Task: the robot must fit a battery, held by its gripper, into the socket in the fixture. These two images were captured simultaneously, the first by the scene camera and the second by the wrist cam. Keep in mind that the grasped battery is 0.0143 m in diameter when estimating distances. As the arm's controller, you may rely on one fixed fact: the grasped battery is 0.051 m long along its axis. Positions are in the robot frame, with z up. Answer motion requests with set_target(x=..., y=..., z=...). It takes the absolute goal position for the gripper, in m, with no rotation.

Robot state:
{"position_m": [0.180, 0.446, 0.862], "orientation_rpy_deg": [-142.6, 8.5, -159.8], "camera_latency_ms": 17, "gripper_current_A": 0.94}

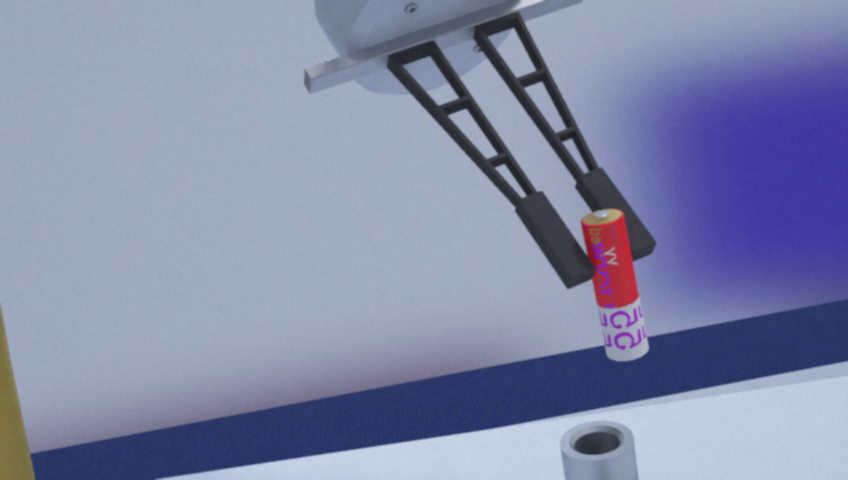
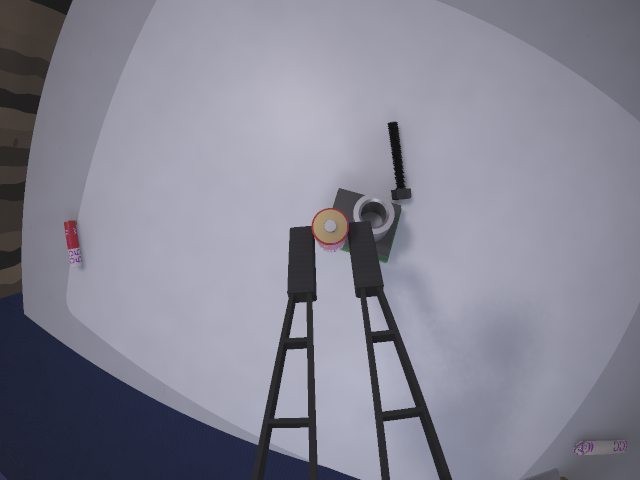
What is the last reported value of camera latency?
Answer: 17 ms
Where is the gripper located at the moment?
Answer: [0.180, 0.446, 0.862]
